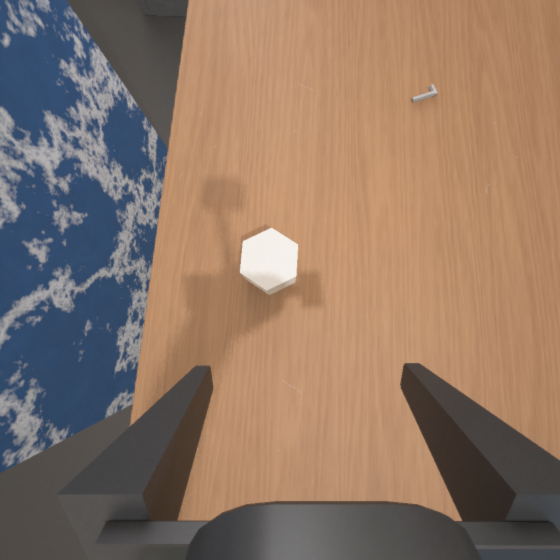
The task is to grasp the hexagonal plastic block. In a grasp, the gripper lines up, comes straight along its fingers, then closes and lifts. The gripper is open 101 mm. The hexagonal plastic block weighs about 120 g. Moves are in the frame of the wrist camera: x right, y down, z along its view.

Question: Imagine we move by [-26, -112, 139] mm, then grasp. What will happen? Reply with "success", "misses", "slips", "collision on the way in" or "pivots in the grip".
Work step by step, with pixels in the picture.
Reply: Open fingertips: [221, 223] and [316, 221]
Their height above the table: 53 mm
Way in: clear.
Between the pads: nothing. They close 5 mm short of it.
Answer: misses
